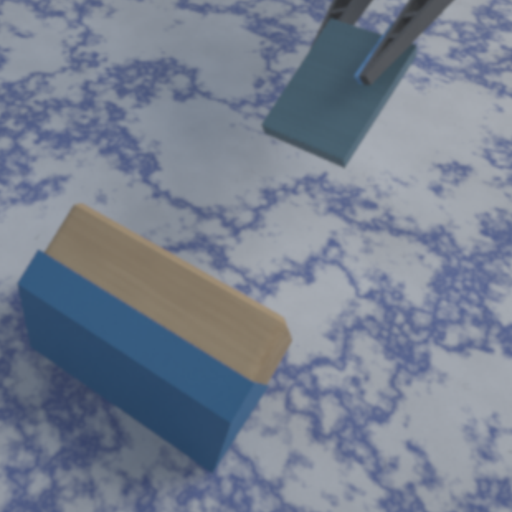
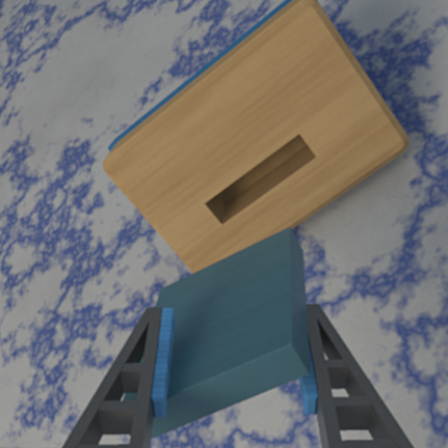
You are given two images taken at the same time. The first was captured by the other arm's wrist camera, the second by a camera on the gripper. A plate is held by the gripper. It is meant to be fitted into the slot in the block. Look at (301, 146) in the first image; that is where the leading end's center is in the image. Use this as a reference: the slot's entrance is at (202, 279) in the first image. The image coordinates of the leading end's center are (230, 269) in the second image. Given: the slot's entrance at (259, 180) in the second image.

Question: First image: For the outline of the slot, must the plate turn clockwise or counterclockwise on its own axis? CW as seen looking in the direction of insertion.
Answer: Counterclockwise
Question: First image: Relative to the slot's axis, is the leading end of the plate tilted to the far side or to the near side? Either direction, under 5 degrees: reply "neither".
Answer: neither
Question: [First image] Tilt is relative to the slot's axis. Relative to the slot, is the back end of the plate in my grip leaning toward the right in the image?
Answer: Yes
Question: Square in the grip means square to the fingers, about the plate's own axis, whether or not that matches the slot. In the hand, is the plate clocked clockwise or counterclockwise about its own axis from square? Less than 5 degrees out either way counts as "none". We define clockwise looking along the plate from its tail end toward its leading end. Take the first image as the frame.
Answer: Counterclockwise
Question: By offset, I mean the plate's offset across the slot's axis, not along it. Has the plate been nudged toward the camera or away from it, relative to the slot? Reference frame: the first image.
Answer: Toward it
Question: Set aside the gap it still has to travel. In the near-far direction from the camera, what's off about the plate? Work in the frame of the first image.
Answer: It's too near the camera.
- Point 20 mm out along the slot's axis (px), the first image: (231, 231)
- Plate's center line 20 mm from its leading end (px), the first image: (332, 99)
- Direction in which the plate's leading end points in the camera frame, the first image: [-0.55, 0.84, -0.05]
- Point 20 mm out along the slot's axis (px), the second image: (259, 202)
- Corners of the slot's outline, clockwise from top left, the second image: (204, 203), (299, 133), (316, 157), (222, 224)
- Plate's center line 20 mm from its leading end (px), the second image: (223, 314)
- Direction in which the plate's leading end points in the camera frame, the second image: [0.07, -0.46, 0.89]
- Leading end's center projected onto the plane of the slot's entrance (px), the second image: (238, 188)
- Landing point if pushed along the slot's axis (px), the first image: (217, 287)
